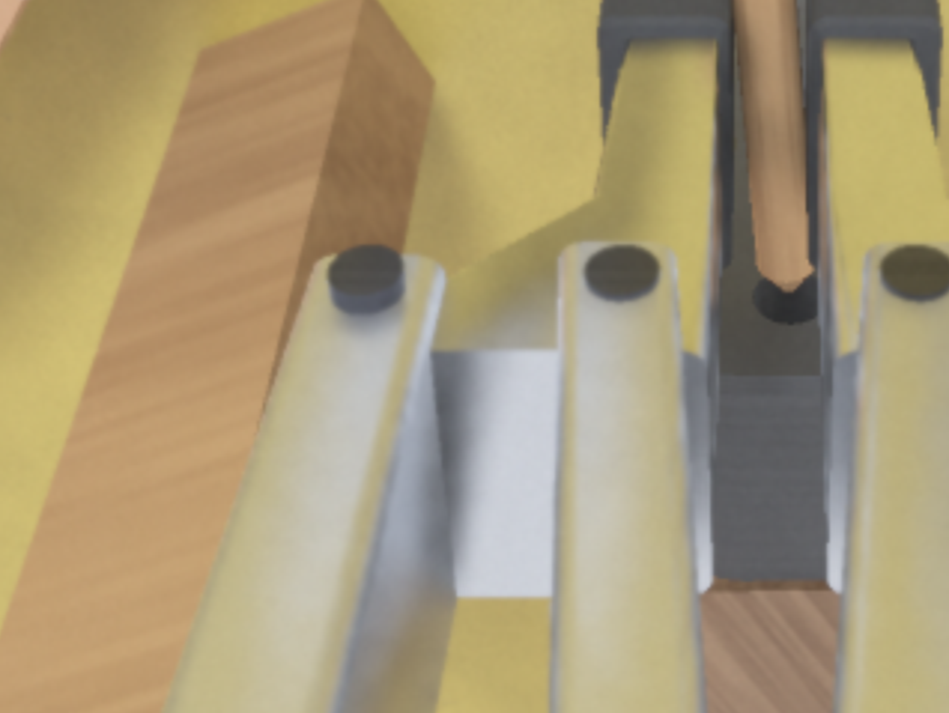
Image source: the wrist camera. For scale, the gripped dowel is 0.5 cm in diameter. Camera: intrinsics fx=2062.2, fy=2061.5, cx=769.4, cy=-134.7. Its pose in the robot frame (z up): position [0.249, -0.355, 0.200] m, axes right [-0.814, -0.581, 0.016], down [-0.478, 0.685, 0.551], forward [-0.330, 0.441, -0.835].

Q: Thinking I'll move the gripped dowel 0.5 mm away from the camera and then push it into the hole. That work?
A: No. Tilt the gripped dowel's rear end 4° right, pivoting on its tip. Then make that move, and slide it straight in.
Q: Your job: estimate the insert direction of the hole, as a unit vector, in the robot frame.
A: [-0.58, 0.81, 0.00]
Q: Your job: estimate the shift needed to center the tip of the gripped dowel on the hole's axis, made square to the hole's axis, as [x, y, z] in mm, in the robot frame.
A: [-0.1, -0.1, -0.5]
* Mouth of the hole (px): [790, 296]
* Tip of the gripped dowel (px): [788, 286]
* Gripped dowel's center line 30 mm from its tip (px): [764, 6]
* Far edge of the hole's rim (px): [790, 270]
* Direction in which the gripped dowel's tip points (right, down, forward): [0.07, 0.83, 0.55]
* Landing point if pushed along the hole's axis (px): [788, 301]
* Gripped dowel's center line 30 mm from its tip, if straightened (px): [791, 5]
